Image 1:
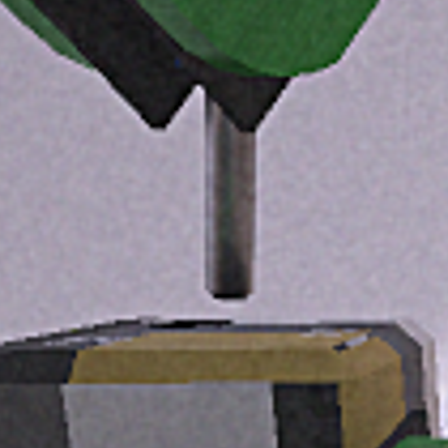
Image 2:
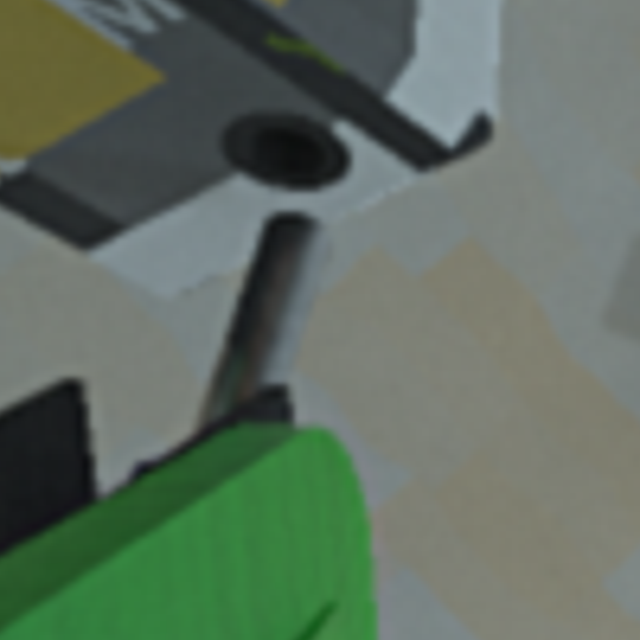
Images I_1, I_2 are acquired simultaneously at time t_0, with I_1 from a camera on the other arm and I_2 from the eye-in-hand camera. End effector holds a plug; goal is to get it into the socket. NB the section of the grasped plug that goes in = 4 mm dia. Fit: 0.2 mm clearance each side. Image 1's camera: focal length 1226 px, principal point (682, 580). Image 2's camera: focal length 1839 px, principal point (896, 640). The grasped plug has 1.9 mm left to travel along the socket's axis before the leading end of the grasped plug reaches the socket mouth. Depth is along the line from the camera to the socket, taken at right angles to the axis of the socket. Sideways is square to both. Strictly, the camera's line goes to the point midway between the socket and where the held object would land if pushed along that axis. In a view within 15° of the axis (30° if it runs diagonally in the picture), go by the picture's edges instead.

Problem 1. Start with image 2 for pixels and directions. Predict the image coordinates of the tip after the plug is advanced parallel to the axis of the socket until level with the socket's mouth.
(304, 198)

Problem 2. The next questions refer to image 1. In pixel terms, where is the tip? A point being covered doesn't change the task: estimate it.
(229, 297)

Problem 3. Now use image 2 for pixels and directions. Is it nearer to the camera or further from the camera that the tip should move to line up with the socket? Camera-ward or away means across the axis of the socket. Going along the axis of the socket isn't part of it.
nearer

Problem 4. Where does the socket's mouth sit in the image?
(286, 152)

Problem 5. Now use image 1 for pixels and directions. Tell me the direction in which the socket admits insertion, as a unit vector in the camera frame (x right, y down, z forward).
[0.01, 0.96, 0.29]

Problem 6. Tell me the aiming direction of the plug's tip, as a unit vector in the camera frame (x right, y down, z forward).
[-0.15, 0.91, 0.38]

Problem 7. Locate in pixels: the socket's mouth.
(188, 324)

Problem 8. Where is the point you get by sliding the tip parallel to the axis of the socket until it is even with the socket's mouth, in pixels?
(232, 320)

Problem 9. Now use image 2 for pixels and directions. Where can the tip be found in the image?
(301, 225)

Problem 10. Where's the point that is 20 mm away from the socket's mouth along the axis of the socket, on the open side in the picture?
(253, 465)

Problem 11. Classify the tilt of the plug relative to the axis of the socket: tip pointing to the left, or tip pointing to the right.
right

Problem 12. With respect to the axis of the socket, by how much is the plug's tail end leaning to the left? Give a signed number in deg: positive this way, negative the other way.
+10

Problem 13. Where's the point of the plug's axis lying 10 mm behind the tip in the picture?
(252, 371)

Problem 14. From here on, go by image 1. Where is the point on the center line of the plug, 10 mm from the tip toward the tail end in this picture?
(230, 176)

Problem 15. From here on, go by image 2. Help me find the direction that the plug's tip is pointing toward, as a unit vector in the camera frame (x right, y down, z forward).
[0.15, -0.91, 0.39]

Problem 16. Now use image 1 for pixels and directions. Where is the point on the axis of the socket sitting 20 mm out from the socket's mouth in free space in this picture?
(156, 65)

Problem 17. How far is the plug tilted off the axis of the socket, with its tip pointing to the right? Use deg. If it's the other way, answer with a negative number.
-6

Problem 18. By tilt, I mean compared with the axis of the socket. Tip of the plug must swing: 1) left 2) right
2

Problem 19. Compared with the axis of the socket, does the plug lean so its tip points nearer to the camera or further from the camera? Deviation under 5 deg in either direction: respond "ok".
further

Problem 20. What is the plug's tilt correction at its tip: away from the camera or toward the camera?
The tip needs 9° toward the camera.
